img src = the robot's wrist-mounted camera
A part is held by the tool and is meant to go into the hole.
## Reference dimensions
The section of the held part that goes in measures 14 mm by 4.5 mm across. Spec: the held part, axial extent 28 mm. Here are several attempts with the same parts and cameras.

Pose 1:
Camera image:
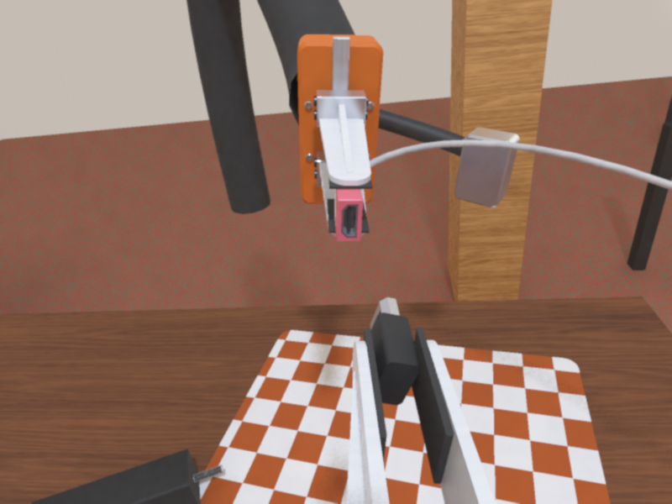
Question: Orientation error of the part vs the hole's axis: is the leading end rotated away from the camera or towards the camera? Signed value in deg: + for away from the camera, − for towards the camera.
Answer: 0.3

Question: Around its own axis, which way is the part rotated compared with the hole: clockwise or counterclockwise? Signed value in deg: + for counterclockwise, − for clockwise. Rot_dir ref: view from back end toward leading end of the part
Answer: -14.2

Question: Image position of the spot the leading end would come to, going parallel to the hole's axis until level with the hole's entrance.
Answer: [364, 223]

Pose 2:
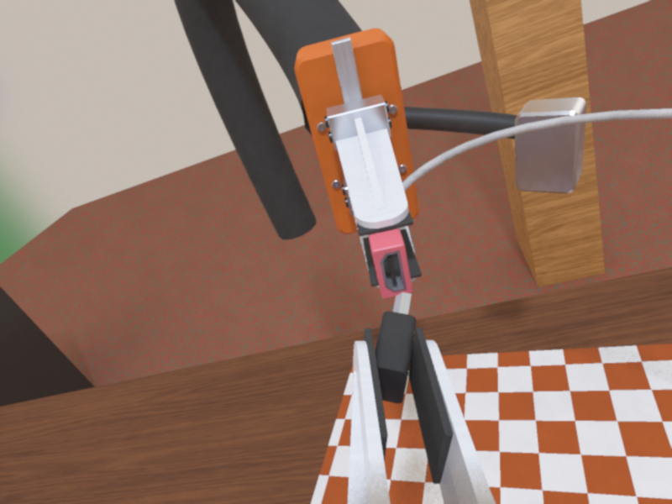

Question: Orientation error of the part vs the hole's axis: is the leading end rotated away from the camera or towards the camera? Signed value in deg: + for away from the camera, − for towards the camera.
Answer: -5.0

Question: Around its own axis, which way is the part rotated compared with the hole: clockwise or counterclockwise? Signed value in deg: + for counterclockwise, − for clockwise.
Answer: -13.8

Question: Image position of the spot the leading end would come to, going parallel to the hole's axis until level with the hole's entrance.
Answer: [395, 283]

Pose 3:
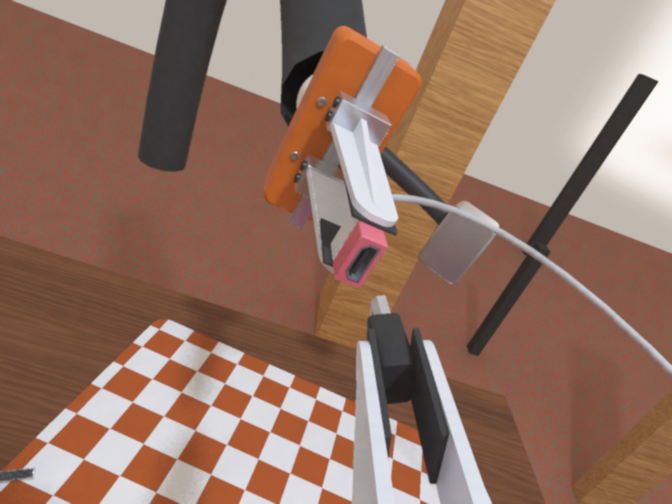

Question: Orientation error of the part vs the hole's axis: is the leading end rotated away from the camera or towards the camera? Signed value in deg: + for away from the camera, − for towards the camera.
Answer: -1.8

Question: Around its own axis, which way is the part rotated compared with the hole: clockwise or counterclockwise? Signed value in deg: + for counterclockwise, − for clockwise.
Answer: 29.1

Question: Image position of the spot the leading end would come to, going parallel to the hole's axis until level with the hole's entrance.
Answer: [368, 272]

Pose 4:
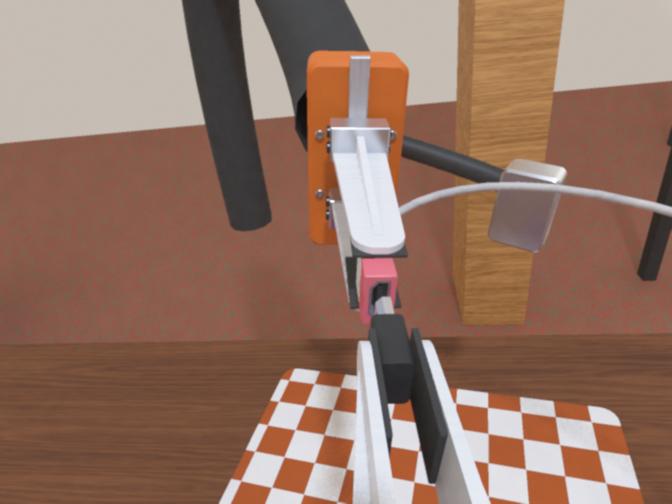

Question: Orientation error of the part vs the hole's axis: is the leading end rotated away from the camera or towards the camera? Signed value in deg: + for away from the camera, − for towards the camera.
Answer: 0.0

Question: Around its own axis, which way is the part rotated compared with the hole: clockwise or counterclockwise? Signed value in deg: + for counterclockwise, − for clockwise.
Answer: 0.0

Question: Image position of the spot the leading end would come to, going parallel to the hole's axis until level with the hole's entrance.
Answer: [378, 301]

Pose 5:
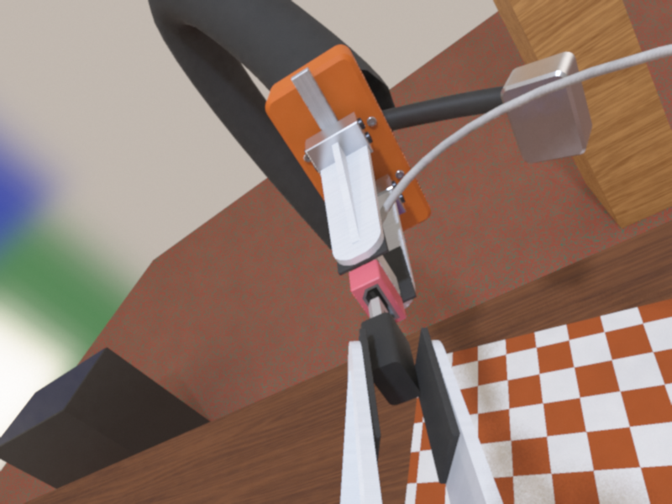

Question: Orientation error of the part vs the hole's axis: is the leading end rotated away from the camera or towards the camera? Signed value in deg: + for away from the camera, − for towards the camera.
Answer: 0.0

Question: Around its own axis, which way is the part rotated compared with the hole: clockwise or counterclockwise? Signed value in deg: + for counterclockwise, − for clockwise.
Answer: -1.1

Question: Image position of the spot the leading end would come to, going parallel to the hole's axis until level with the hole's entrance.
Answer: [379, 305]

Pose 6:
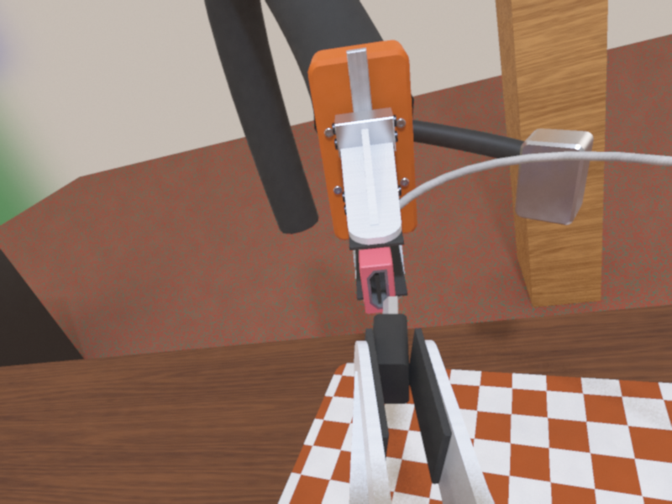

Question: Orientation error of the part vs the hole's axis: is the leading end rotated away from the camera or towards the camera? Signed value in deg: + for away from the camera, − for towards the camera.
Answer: 0.0

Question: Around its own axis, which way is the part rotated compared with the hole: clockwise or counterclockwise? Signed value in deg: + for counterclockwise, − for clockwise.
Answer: -1.7

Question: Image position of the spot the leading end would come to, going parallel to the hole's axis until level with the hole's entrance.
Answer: [388, 293]
